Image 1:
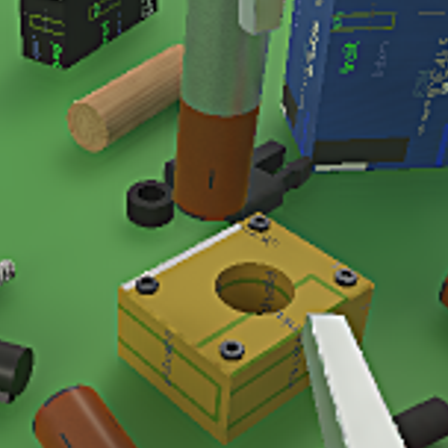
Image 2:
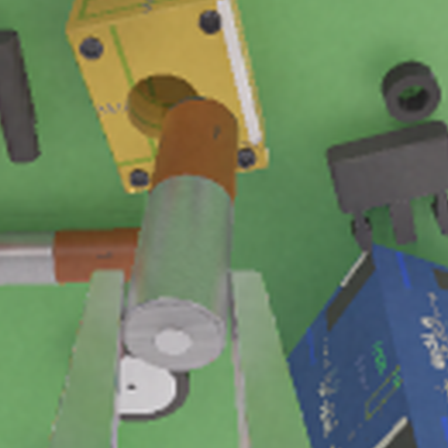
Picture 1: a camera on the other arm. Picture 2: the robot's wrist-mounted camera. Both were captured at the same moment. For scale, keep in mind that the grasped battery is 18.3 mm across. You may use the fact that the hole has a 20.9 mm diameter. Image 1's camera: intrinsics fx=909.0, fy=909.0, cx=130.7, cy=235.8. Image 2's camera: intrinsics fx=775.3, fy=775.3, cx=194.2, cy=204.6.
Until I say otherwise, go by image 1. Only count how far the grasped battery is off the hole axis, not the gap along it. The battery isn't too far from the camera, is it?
Yes, it is.
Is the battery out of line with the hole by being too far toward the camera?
No
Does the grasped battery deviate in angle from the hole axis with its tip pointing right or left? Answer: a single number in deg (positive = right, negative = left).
-2
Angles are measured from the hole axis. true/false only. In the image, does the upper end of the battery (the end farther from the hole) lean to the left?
false
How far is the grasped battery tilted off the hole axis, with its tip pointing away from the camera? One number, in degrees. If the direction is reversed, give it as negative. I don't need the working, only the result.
3
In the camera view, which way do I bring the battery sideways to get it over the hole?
To the right
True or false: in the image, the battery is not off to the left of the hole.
False
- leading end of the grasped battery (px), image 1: [209, 199]
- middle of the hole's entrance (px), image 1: [254, 287]
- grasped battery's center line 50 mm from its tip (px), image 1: [229, 15]
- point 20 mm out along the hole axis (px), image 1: [261, 226]
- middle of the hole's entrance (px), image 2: [164, 108]
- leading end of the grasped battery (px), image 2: [200, 129]
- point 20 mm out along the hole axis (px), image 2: [160, 150]
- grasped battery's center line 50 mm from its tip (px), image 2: [181, 276]
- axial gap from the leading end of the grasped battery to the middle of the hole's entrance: 24.6 mm
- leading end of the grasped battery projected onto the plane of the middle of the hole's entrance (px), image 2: [201, 77]
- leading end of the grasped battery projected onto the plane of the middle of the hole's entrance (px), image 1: [203, 275]
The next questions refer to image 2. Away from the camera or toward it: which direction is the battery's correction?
Away from the camera.
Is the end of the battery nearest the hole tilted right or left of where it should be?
right
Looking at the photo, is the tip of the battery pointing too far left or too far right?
It's pointing too far right.
